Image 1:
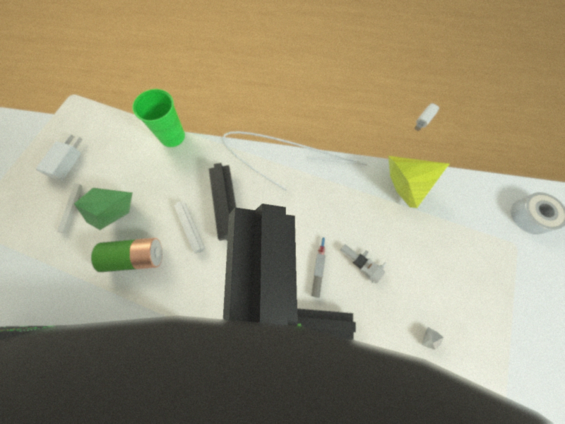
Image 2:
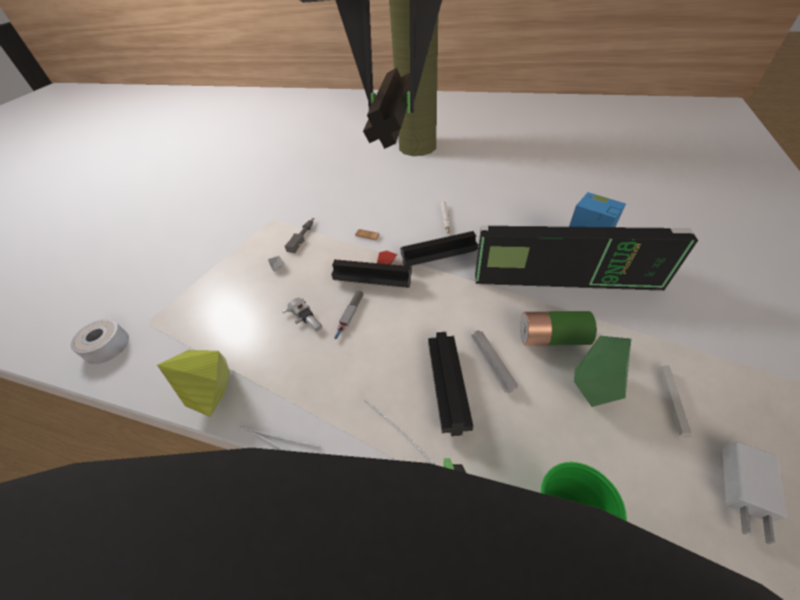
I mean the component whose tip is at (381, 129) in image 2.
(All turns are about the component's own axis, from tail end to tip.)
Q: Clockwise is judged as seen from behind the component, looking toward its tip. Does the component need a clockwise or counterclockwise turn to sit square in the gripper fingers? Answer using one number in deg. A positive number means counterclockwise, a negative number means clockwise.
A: 23
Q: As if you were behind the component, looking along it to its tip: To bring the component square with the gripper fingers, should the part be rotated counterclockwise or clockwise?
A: Counterclockwise
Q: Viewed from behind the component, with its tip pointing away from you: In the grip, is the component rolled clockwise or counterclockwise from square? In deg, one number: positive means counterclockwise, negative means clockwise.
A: -23
